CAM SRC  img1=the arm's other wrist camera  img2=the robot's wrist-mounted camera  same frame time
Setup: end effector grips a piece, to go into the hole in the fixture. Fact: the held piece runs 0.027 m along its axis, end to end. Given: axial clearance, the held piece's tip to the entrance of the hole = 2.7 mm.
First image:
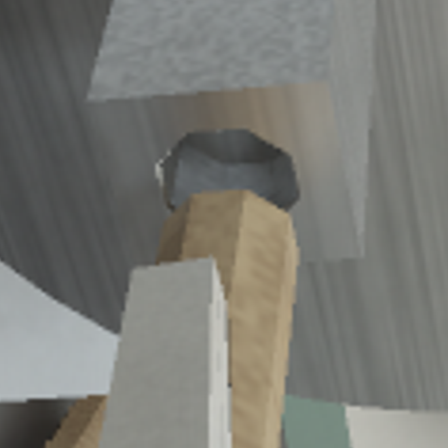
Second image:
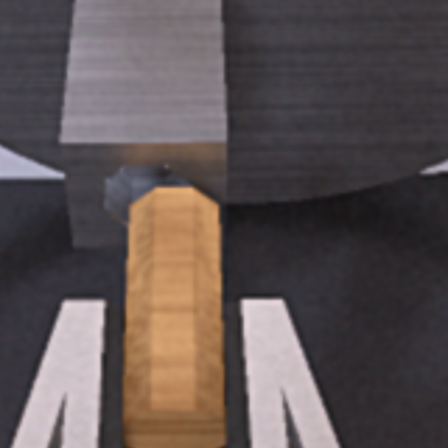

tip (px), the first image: (231, 238)
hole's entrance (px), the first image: (228, 182)
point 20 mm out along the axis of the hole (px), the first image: (195, 396)
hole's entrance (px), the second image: (146, 197)
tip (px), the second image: (174, 217)
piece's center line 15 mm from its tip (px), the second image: (174, 331)
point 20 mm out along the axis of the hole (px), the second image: (144, 349)
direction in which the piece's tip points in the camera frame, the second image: [-0.06, -0.65, 0.76]
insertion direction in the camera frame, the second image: [-0.07, -0.65, 0.75]
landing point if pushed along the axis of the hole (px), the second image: (174, 198)
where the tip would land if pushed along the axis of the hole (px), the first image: (234, 212)
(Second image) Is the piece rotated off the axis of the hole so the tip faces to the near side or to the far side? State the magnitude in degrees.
0.0°
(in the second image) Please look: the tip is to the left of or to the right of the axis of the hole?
right
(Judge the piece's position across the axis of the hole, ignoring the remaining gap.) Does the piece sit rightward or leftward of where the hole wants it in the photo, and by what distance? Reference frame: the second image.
Rightward, 3 mm
